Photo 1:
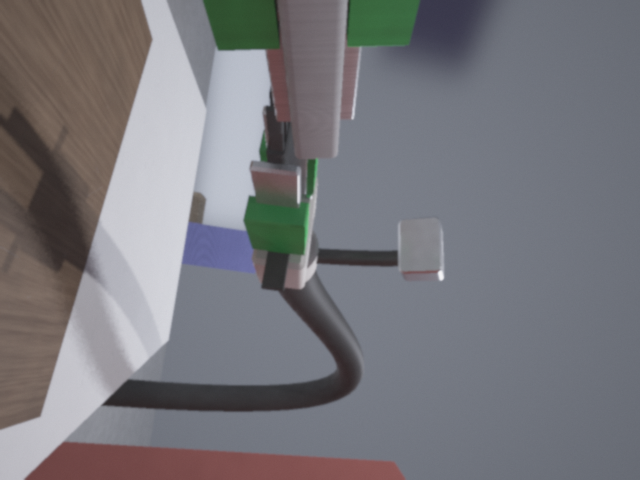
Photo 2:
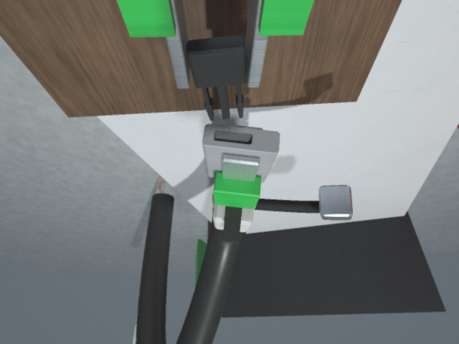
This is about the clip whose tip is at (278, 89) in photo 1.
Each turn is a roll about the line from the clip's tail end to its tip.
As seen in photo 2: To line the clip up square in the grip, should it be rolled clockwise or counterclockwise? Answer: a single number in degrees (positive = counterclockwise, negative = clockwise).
0

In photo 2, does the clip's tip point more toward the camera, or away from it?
Away
